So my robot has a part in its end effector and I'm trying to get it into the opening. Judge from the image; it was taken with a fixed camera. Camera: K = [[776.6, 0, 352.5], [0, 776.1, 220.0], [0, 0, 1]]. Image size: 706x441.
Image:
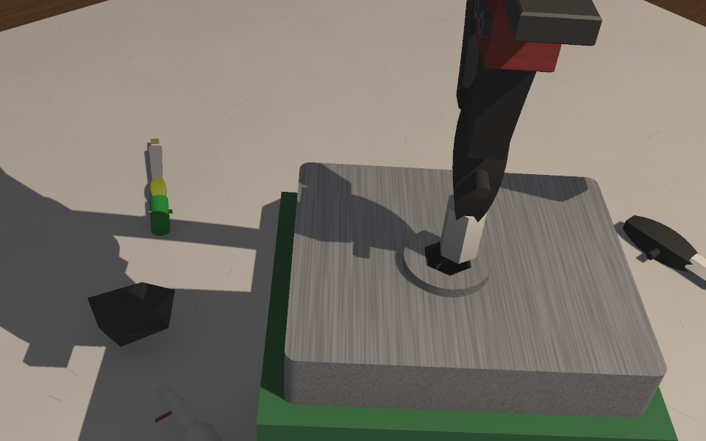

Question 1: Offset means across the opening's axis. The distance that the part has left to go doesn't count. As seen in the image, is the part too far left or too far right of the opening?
Too far right

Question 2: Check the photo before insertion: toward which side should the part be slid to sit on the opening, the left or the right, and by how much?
The left, 3 mm
